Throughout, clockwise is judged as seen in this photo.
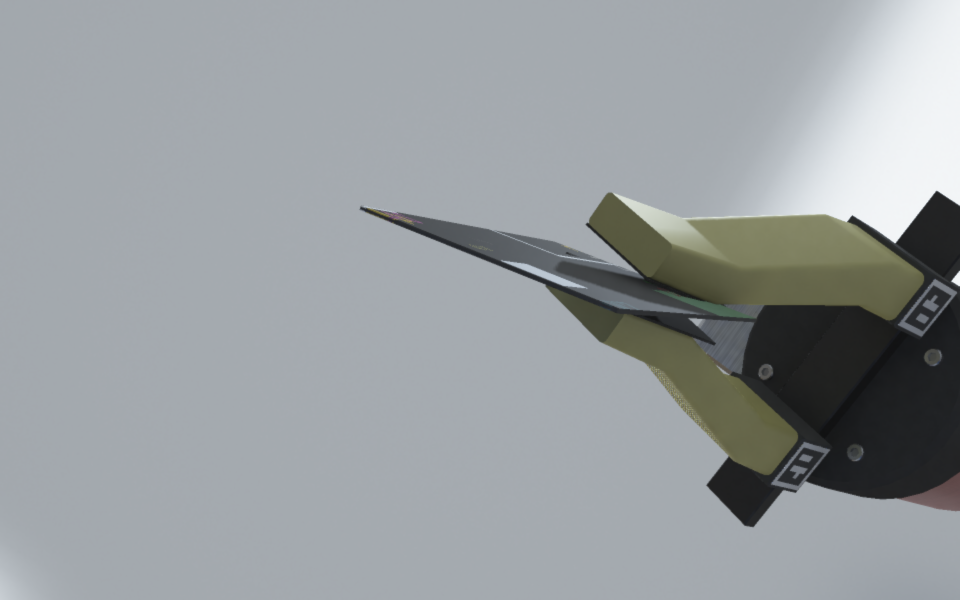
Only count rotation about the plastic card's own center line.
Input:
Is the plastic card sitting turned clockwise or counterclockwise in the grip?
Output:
counterclockwise

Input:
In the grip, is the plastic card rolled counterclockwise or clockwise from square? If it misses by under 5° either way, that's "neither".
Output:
counterclockwise
